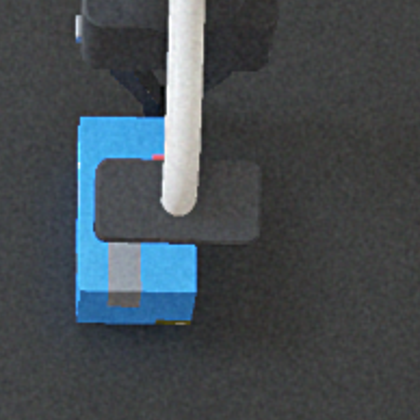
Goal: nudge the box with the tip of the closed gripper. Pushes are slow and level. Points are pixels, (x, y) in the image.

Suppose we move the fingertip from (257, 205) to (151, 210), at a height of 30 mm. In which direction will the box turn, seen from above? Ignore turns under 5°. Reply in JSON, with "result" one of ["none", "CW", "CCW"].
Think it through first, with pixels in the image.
In the image, it goes mostly left.
The center of mass is at (134, 220). Projected to the push's height, it's at (136, 209).
The push's line passes through the center of mass.
Pushing left, through the center of mass, slides it with almost no turn.
Answer: {"result": "none"}
